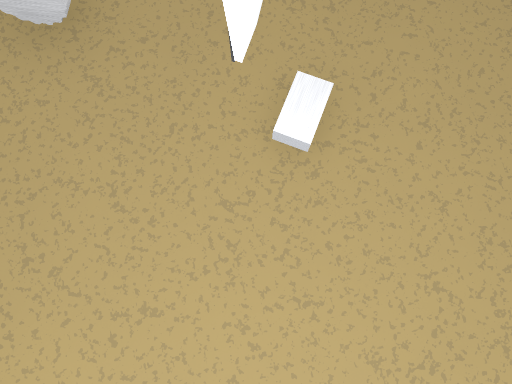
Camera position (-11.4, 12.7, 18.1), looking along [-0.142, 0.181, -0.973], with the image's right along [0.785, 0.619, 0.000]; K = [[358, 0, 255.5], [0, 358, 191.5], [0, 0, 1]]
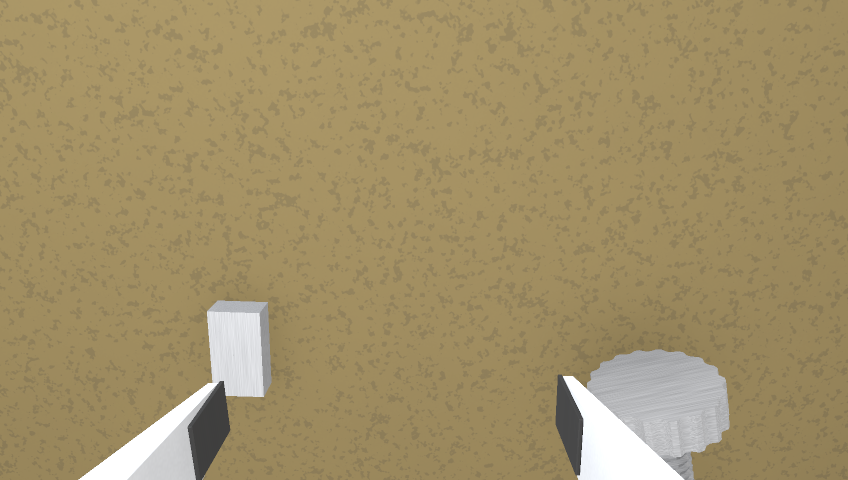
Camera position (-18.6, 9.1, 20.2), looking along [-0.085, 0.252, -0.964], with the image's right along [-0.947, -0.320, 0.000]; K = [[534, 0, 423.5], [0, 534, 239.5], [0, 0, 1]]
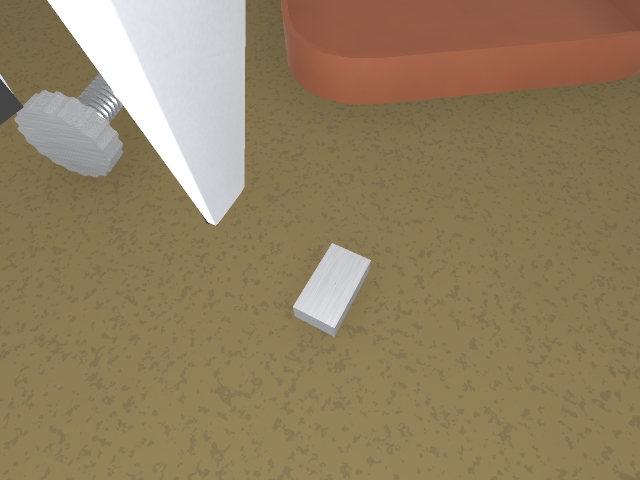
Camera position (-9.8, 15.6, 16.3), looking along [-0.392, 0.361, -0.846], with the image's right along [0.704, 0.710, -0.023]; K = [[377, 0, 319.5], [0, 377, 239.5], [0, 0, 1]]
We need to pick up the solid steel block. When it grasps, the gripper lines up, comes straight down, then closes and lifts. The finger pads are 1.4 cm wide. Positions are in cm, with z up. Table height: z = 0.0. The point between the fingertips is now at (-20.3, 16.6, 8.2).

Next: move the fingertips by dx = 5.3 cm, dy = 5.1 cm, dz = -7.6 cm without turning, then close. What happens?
It's held firmly, and lifts cleanly.

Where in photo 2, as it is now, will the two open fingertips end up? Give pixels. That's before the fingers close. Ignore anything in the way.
(138, 367) and (343, 363)
